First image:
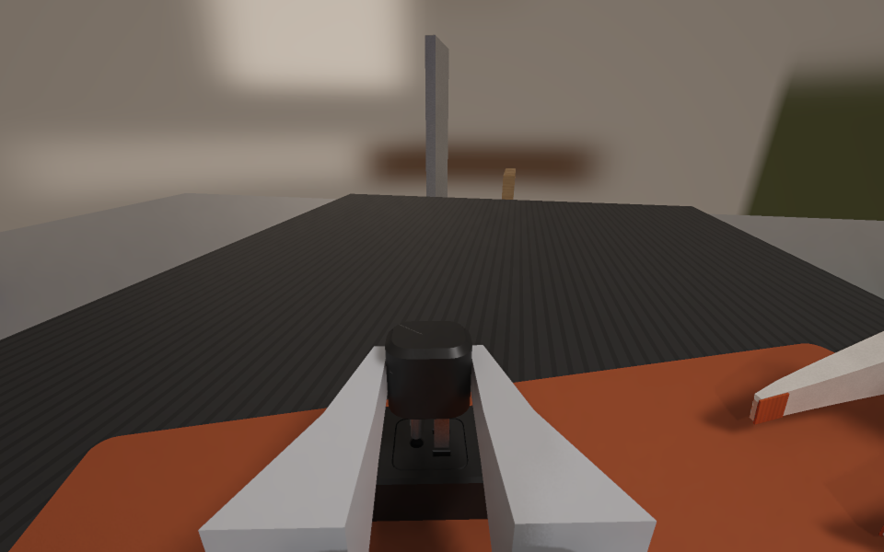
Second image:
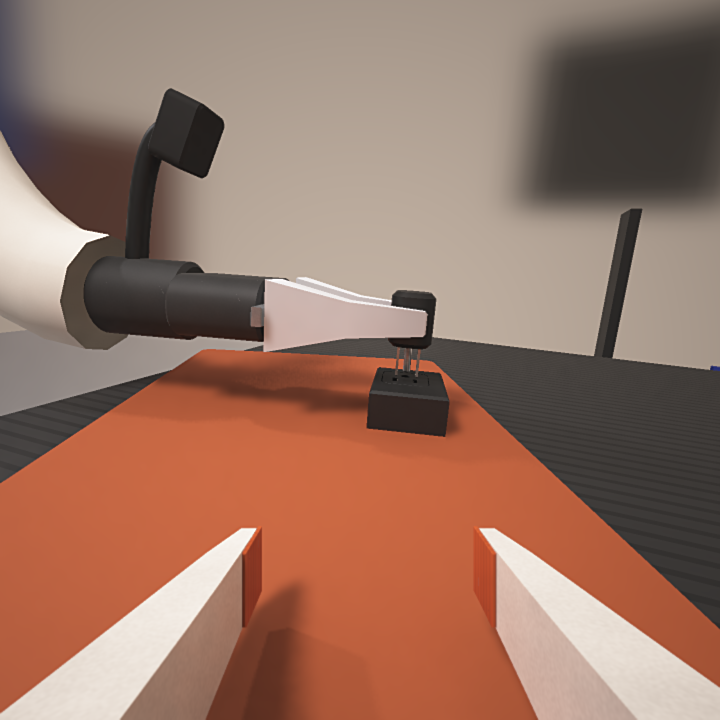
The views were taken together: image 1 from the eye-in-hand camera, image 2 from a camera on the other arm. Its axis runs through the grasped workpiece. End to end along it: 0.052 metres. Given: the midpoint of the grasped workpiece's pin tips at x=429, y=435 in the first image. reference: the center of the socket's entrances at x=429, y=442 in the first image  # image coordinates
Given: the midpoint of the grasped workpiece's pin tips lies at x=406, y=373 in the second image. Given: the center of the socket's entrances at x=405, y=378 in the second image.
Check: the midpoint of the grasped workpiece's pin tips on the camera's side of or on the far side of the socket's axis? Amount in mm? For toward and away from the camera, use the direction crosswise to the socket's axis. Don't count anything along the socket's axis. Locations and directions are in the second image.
0.2 mm to the far side

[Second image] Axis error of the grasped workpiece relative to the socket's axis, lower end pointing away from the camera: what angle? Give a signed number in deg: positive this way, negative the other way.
0
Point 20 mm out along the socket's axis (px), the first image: x=429, y=406
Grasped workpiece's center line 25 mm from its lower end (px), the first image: x=429, y=389
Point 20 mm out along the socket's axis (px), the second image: x=408, y=347
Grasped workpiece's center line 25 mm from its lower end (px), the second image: x=410, y=334
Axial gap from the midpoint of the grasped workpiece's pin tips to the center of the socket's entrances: 3.3 mm
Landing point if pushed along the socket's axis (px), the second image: x=405, y=378
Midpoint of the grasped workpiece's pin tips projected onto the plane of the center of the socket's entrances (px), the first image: x=429, y=441
